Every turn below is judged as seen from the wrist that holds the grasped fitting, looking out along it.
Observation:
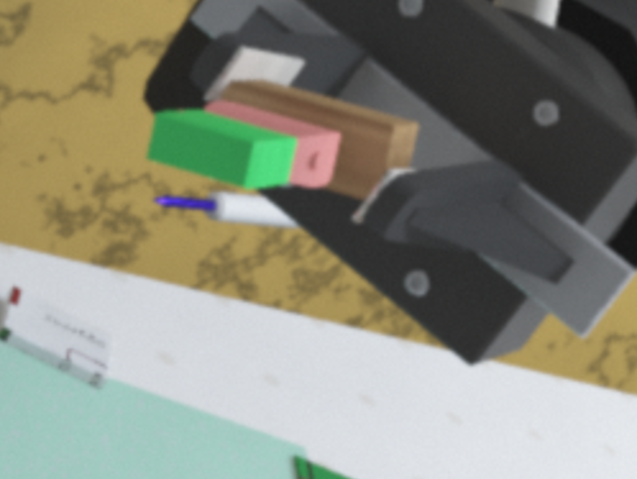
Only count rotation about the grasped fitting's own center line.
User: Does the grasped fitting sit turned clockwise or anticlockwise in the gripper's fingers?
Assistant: Clockwise
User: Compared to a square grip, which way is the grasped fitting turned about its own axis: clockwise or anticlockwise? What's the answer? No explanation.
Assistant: Clockwise
